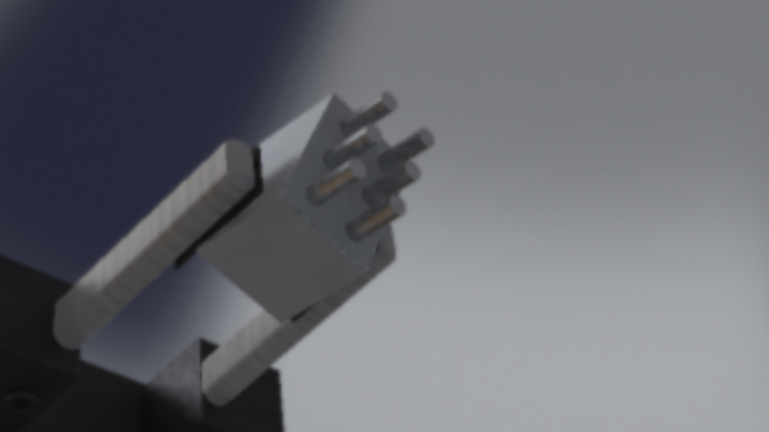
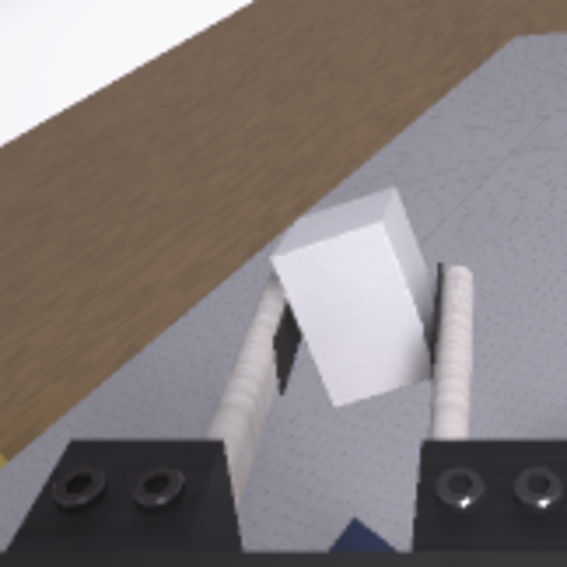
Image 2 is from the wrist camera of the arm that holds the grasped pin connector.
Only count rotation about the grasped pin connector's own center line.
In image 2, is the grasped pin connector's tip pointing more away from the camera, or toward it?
away

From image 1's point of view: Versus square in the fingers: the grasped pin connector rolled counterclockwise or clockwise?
clockwise

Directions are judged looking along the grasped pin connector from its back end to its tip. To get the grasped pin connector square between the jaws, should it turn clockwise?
yes

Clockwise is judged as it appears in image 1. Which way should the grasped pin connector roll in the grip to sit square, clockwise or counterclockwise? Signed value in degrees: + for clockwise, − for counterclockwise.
-19
